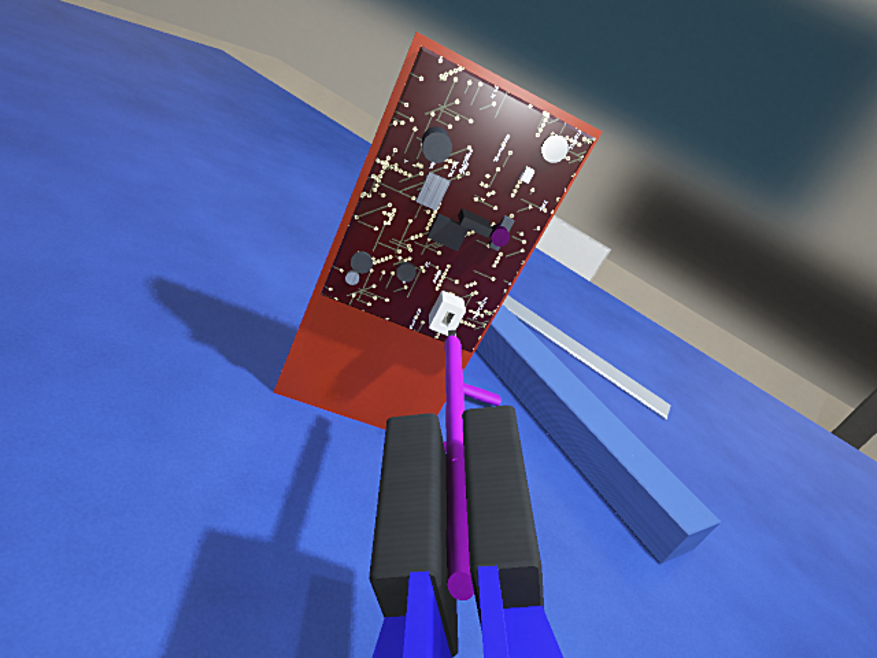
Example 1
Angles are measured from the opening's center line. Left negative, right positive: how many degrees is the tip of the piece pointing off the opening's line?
3°
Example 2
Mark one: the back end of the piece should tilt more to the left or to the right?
right
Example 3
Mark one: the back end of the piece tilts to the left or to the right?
left
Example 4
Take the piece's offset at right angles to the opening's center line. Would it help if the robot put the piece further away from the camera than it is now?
No
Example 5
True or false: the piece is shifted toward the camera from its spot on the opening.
False
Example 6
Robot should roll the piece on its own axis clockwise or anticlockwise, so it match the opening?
clockwise
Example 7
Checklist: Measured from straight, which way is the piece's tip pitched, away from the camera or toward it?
The tip is pitched 2° away from the camera.
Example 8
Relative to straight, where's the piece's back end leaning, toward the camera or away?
It's leaning toward the camera.
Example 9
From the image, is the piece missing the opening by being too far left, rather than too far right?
No
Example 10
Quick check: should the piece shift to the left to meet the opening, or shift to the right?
It should shift to the left.
